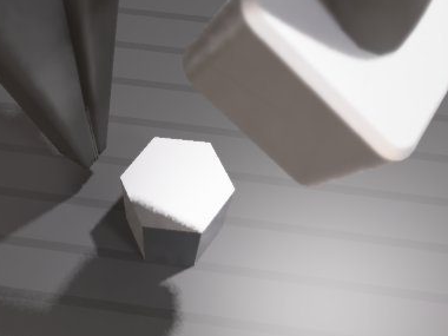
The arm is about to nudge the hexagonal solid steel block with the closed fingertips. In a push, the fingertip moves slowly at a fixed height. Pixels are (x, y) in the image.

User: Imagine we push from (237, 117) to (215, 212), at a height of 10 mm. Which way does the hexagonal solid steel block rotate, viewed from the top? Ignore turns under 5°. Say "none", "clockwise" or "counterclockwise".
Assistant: clockwise

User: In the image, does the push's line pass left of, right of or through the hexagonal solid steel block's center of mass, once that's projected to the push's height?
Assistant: Right of it

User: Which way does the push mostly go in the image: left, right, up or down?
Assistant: down
